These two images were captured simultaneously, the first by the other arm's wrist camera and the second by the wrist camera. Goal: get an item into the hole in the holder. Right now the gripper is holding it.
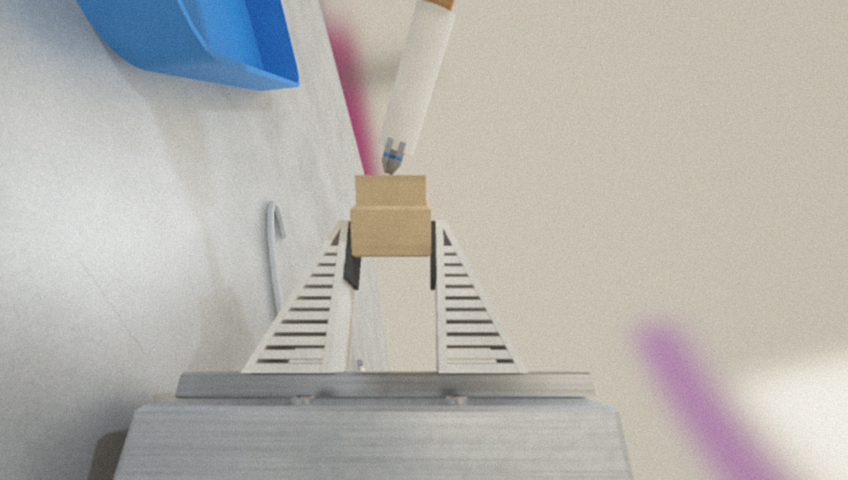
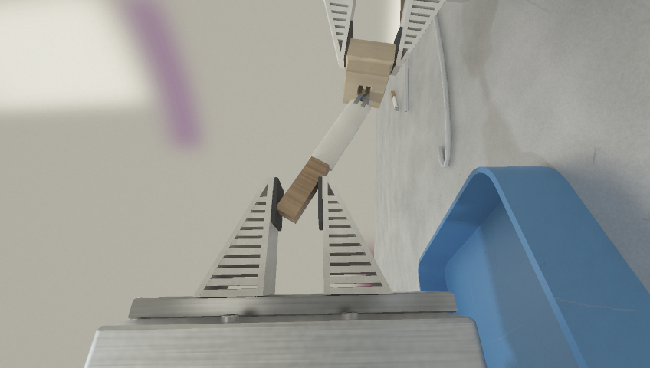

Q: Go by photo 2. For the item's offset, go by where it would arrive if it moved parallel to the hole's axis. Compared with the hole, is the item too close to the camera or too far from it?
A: Too far
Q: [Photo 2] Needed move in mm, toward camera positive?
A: 2.1 mm
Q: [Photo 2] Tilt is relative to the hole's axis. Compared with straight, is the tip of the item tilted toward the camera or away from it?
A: The tip is tilted 2° away from the camera.
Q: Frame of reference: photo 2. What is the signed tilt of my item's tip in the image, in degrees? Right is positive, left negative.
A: 18°
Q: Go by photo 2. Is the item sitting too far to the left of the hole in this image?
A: No
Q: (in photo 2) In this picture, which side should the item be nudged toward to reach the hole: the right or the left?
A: It should be nudged toward the left.
